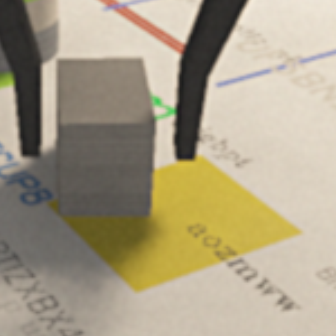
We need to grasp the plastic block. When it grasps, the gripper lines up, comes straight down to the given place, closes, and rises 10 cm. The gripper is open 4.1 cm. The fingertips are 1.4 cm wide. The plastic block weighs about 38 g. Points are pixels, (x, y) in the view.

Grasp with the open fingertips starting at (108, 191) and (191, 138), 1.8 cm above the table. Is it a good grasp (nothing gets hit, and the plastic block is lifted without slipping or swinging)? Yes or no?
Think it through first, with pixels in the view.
Way in: clear.
The fingers overlap it by 1.6 cm from their tips.
They meet a corner or a slope.
That's too steep for friction to hold.
Answer: No
